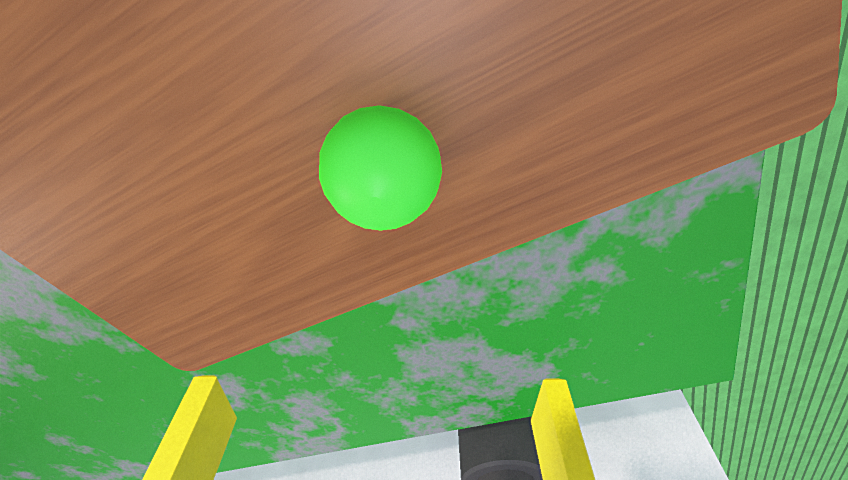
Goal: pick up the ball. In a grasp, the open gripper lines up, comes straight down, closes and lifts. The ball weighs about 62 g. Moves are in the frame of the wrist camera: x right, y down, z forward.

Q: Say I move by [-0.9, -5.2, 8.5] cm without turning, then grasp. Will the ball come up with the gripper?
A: No
